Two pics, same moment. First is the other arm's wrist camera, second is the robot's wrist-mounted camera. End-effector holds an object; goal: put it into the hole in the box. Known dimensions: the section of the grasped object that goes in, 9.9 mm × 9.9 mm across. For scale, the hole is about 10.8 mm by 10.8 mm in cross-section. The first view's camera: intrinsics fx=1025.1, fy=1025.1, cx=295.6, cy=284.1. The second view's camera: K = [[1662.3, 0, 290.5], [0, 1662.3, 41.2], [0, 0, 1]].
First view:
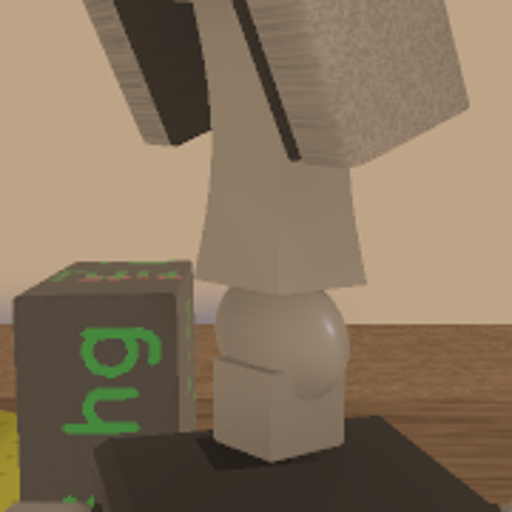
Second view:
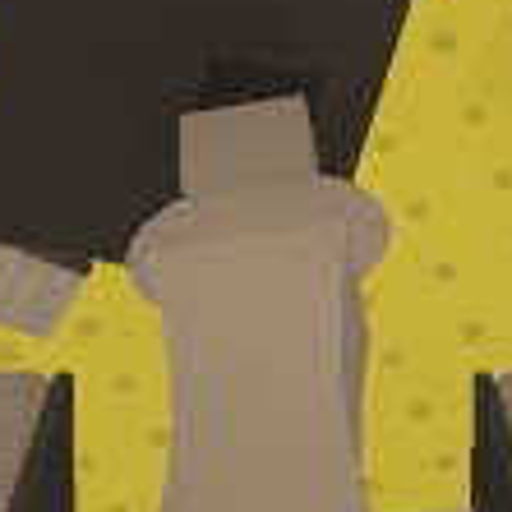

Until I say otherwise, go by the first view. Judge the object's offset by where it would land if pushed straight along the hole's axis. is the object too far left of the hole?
no
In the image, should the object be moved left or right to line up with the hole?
Left
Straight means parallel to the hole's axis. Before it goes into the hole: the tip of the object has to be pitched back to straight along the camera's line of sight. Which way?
Away from the lens
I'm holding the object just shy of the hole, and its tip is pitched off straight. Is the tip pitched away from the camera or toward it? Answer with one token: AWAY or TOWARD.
TOWARD
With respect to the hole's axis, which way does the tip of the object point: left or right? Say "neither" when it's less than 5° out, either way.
neither
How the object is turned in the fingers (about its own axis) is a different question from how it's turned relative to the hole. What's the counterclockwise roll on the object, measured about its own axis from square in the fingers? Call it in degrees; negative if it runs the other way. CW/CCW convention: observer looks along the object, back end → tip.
10.0
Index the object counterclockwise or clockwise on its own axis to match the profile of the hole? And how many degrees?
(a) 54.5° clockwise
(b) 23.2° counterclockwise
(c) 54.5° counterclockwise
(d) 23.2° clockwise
d
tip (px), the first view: (278, 443)
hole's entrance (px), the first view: (254, 449)
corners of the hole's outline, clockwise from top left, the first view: (194, 437), (289, 429), (319, 461), (215, 471)
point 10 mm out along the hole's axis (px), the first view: (254, 356)
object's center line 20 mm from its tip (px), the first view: (279, 255)
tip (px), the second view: (253, 150)
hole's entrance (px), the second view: (259, 122)
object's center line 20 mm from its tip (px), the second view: (262, 323)
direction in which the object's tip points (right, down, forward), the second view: [-0.05, -0.56, 0.83]
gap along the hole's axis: 0.4 mm
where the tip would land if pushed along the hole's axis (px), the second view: (253, 147)
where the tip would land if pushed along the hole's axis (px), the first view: (278, 446)
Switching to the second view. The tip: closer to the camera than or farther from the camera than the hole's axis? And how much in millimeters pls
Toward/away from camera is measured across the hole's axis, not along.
2.5 mm farther
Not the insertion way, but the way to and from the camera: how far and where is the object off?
2.5 mm too far from the camera
